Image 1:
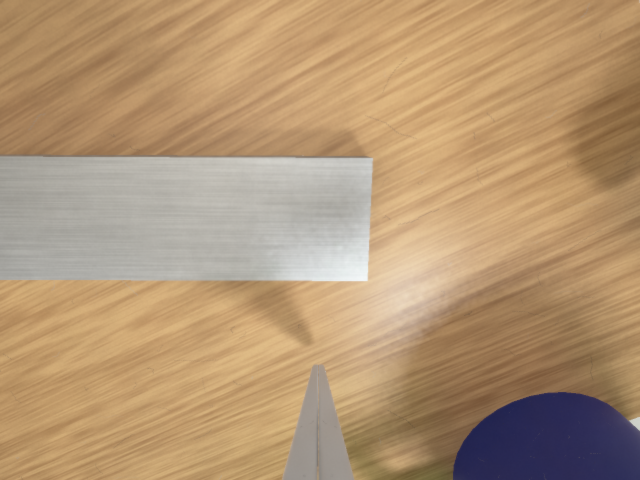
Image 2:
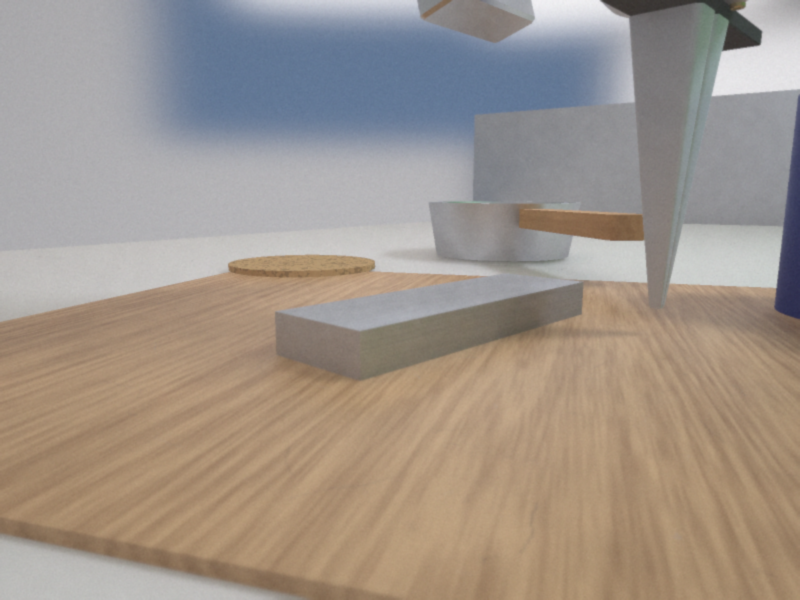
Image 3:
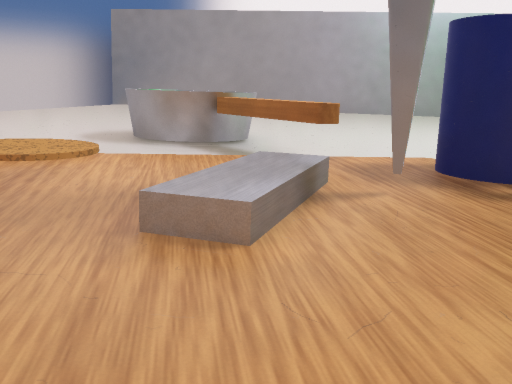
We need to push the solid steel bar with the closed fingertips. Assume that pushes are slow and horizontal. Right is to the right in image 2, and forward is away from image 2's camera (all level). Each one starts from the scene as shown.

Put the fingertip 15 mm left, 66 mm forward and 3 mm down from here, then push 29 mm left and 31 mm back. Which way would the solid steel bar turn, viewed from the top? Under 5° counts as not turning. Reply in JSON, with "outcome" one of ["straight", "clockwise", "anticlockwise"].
{"outcome": "straight"}

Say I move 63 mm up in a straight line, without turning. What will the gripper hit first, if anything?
Nothing

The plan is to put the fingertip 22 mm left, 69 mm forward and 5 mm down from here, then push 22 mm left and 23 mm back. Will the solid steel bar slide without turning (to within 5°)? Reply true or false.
true

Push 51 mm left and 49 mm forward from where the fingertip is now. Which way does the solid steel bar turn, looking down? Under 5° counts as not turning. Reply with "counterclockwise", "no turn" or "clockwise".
counterclockwise

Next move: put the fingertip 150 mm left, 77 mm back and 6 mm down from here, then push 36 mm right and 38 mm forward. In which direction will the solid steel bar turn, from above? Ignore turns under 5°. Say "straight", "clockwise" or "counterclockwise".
straight

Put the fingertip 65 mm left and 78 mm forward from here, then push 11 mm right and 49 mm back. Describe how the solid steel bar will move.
It slides, and turns clockwise by about 15° (seen from above).

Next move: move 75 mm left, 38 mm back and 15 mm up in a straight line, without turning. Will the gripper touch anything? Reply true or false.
false

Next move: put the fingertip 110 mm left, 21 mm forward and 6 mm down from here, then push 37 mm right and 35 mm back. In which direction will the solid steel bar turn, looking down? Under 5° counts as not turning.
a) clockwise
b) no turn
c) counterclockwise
c

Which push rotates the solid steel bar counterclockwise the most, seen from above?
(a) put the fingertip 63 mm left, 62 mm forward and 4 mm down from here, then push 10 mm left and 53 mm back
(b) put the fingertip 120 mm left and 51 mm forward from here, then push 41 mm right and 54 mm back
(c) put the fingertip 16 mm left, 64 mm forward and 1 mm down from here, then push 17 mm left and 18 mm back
(b)
